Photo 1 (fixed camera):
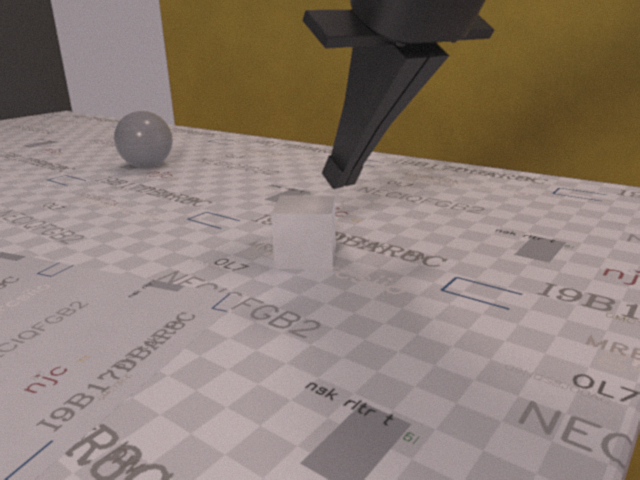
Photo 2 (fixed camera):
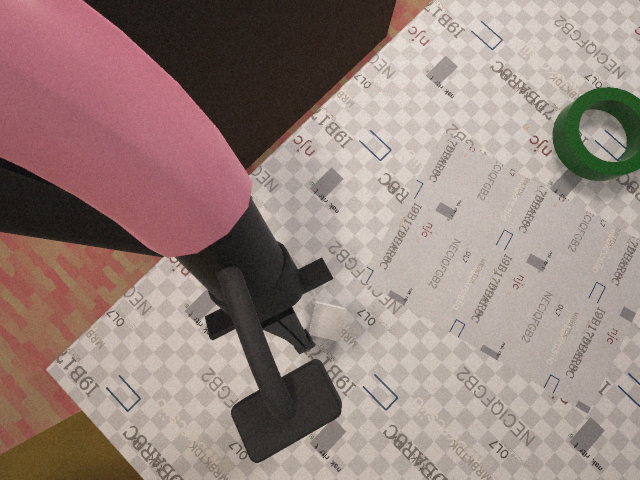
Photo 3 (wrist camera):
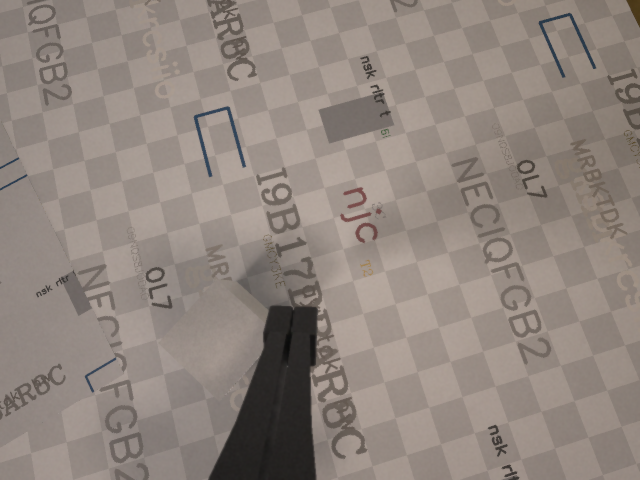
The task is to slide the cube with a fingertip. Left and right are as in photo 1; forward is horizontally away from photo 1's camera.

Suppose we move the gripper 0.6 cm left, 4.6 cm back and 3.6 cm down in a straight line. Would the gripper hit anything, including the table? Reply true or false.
true
